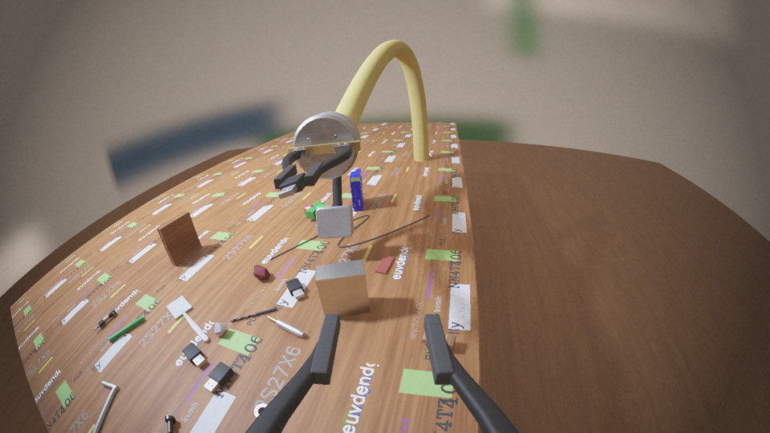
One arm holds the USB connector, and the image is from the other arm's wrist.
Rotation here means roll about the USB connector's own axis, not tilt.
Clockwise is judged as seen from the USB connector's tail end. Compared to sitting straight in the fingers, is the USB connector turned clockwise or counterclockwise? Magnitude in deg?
13° clockwise

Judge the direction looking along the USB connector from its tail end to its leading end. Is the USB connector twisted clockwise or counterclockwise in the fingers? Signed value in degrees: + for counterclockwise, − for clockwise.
-13

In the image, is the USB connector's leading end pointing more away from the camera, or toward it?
toward

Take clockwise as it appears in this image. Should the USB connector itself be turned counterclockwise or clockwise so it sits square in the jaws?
clockwise
